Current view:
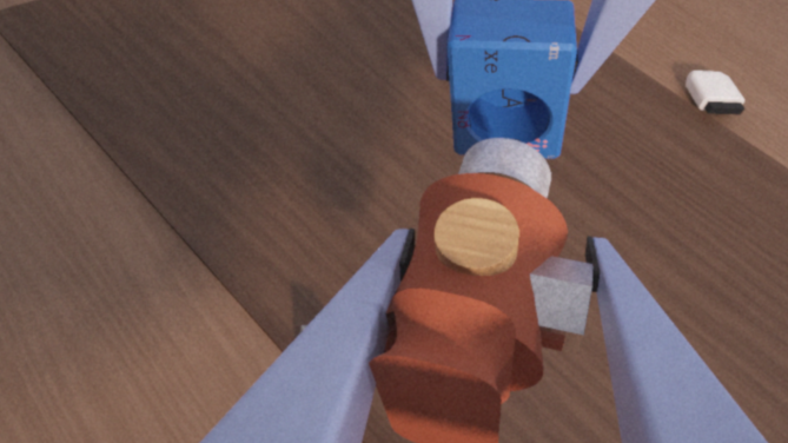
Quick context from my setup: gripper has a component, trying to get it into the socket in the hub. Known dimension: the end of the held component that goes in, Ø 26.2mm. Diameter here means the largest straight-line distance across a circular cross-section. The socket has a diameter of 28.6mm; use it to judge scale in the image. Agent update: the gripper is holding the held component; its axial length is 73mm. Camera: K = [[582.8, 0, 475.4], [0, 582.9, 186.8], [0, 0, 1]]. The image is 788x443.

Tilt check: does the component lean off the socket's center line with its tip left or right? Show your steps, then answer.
Tip at (507, 167)
50 mm back along its center line: (465, 319)
If it were straight, that would be at (501, 327)
The difference has a component of 36.5 px left
At about 4.12 px/mm, that's 36.5 / 4.12 = 8.9 mm
Its tail end leans asin(8.9 / 50) = 10° that way, so its tip points right
So: right
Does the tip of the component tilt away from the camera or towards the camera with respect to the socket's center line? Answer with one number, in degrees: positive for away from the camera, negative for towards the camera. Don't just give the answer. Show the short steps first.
If it were straight, the component would be seen about 51° from end-on
It's seen about 50° from end-on
Its tail end leans 51 - 50 = 1° towards the camera, so its tip points away from the camera
So: +1
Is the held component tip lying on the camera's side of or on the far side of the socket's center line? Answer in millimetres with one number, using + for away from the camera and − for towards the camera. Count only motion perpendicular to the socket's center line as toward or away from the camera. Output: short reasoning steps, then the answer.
Tip at (507, 167), socket at (508, 121)
Gap along the axis ≈ 31.5 mm
Pushed straight in, it lands at (510, 93)
Its miss has a component of 28.1 px towards the camera
Scale that way ≈ 2.12 px/mm
Offset = 28.1 / 2.12 = 13.3 mm
So: -13.3
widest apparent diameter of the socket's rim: 83 px
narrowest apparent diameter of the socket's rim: 57 px
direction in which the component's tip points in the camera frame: [0.24, -0.76, 0.61]
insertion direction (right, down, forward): [0.06, -0.80, 0.60]
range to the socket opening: 20.3 cm
